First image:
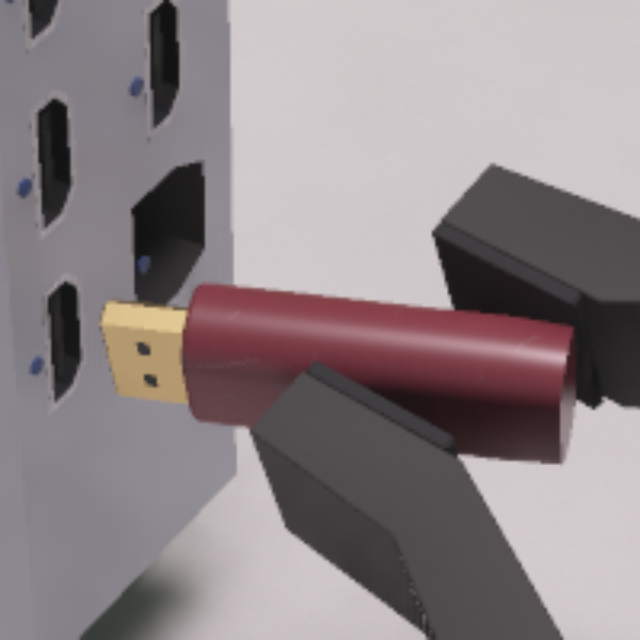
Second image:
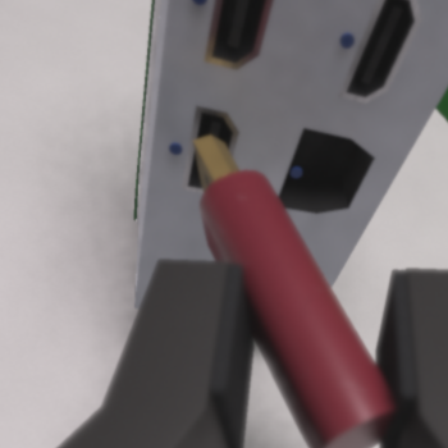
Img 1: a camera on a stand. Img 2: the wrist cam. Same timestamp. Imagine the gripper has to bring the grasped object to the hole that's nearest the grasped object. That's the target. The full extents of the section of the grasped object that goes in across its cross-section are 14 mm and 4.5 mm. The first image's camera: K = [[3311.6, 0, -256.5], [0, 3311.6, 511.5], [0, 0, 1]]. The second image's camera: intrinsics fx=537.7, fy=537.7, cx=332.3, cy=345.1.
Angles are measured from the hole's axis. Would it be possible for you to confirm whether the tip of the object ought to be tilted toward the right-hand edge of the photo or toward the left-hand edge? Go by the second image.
It ought to be tilted toward the right-hand edge.
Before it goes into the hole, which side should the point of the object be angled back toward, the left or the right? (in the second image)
It should be angled back toward the right.
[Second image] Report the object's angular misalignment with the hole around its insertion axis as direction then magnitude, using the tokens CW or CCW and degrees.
CCW 18
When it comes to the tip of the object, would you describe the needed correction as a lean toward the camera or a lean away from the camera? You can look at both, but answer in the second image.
Away
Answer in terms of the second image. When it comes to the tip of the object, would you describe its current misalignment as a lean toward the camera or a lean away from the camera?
Toward
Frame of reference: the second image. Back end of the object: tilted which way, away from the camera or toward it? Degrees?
Away from the camera, 3°
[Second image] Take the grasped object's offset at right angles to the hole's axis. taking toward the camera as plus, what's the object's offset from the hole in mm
+2 mm
